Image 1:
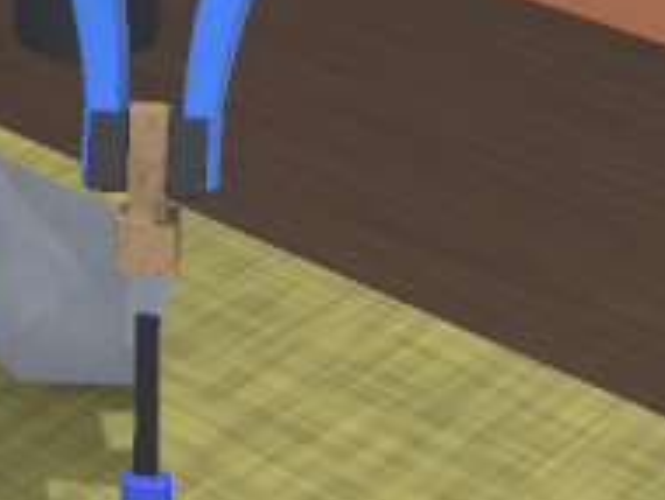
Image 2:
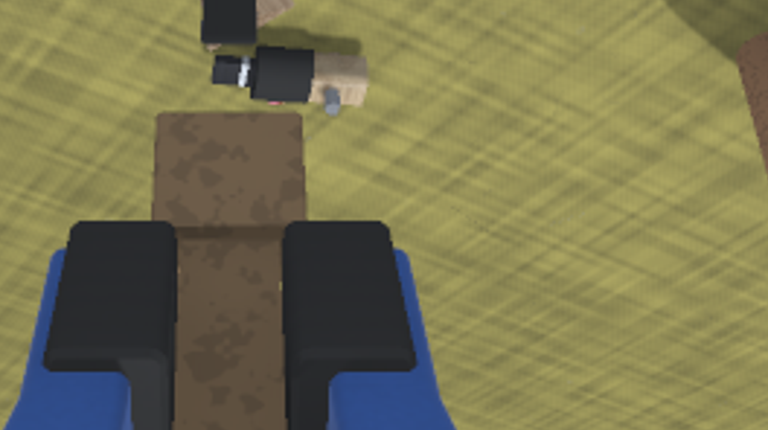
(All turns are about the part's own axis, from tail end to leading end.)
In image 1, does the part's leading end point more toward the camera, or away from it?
Away

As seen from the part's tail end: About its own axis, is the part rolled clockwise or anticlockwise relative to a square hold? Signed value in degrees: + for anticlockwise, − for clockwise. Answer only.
0.0
